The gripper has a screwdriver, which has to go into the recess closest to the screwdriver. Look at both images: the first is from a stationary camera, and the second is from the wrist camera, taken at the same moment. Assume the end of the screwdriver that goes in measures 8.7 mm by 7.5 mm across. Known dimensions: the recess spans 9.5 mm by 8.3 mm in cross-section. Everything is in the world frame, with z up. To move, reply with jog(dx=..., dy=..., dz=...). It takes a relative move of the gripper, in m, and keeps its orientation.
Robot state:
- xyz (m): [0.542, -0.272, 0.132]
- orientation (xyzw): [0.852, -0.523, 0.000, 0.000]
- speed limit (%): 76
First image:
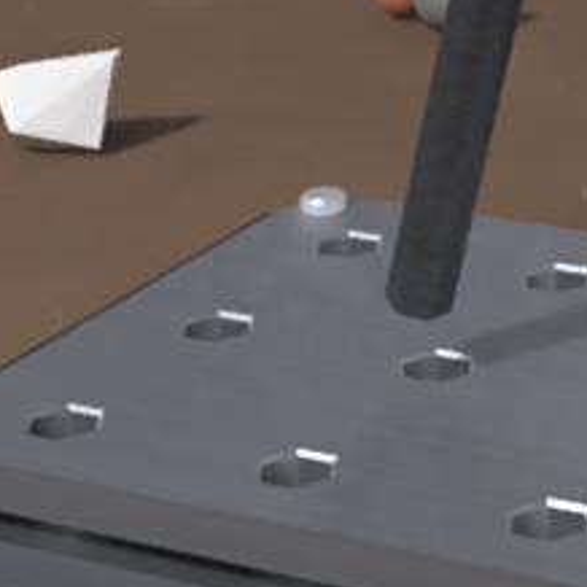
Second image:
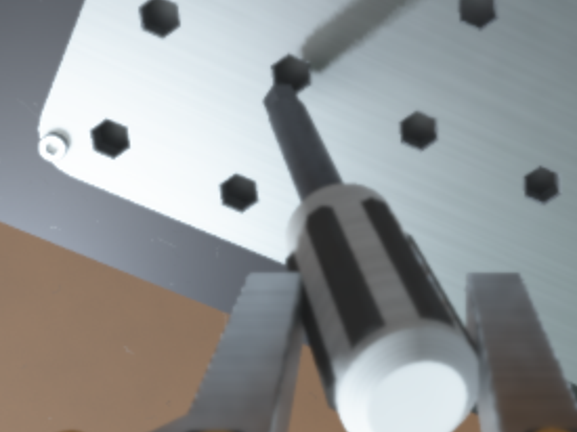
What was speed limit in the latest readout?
76%
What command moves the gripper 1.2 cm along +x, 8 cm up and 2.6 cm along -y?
jog(dx=0.012, dy=-0.026, dz=0.080)
